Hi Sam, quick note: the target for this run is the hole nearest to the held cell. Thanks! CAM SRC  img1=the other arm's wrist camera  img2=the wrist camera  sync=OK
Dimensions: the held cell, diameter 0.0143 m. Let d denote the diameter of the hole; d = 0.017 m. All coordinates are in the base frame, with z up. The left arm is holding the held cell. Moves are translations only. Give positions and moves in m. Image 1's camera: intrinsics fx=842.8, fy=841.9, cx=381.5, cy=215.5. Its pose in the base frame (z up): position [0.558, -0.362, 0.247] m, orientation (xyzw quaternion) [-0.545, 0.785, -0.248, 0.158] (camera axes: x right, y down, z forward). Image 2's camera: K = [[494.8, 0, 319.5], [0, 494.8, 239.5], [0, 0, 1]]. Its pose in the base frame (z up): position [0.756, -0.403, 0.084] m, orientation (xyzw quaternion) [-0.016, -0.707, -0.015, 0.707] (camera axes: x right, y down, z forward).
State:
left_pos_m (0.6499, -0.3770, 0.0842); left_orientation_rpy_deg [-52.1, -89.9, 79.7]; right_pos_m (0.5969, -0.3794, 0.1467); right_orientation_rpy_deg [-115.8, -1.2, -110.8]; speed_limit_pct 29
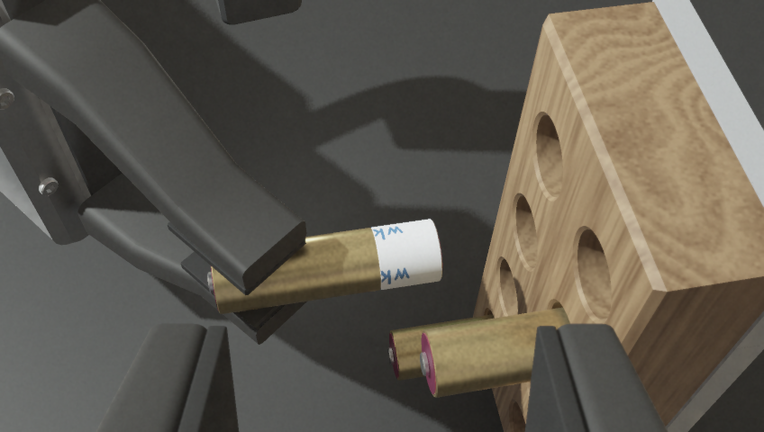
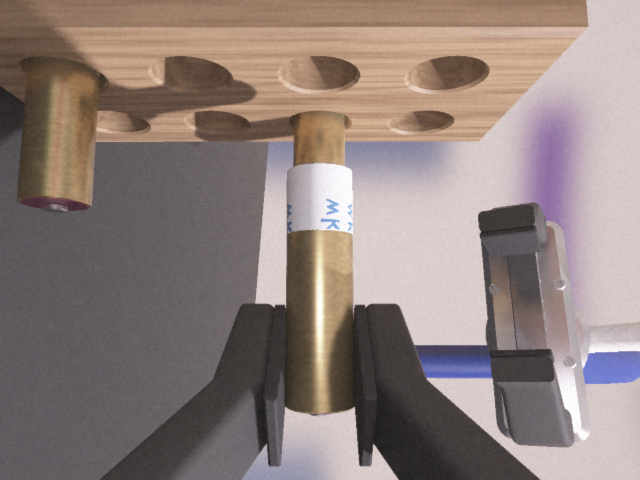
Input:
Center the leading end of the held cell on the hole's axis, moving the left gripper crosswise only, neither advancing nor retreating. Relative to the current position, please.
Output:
(0.0013, -0.0002, -0.0001)
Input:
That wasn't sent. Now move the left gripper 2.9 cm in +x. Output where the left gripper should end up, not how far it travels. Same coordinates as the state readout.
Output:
(0.6789, -0.3770, 0.0842)
